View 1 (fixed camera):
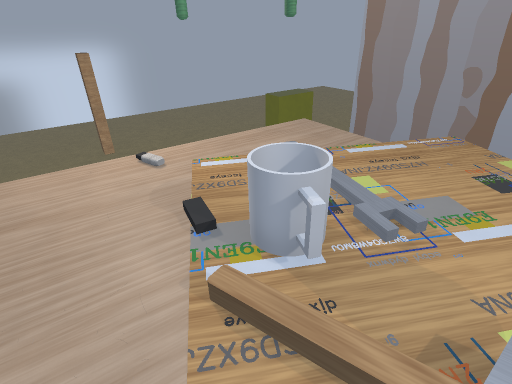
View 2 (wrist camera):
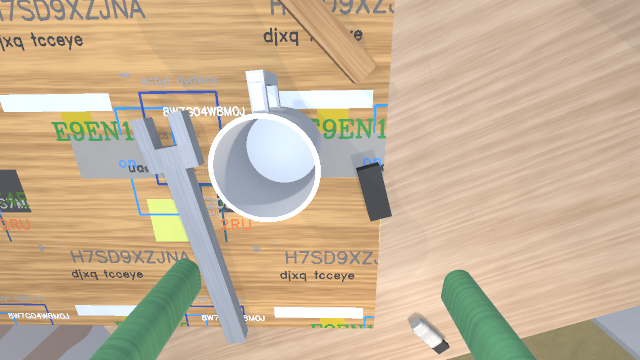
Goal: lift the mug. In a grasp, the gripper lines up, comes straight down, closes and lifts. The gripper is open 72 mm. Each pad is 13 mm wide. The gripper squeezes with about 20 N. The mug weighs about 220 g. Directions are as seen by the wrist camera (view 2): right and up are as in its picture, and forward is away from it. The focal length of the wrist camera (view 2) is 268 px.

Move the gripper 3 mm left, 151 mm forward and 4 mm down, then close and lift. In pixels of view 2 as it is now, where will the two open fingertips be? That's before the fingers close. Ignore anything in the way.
(275, 217) and (358, 220)

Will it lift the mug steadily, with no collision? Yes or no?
No

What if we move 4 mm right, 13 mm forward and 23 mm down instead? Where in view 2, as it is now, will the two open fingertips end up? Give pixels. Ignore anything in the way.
(230, 325) and (435, 334)

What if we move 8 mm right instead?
(228, 274) and (465, 283)

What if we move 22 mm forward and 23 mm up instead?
(227, 194) and (414, 200)

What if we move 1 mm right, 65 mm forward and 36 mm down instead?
(256, 298) and (388, 304)
